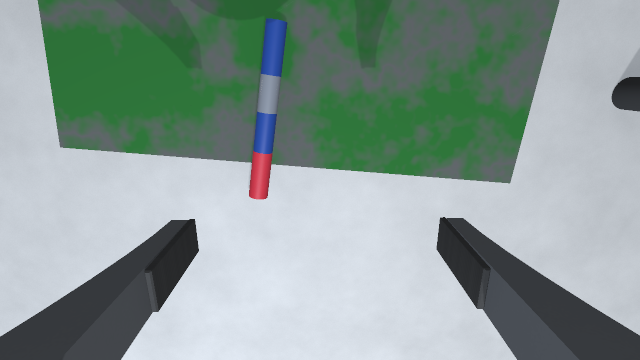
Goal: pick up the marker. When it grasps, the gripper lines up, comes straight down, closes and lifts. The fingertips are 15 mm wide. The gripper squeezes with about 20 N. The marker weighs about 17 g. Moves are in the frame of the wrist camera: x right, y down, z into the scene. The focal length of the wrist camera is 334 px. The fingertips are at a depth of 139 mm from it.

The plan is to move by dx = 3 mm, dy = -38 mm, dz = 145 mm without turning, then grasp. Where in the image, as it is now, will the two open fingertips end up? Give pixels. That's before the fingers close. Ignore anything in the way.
(263, 162) and (381, 161)

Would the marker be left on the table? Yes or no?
Yes

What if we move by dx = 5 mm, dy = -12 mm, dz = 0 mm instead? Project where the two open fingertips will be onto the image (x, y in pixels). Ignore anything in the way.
(209, 205) and (449, 203)

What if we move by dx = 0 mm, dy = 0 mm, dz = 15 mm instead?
(209, 229) and (426, 228)
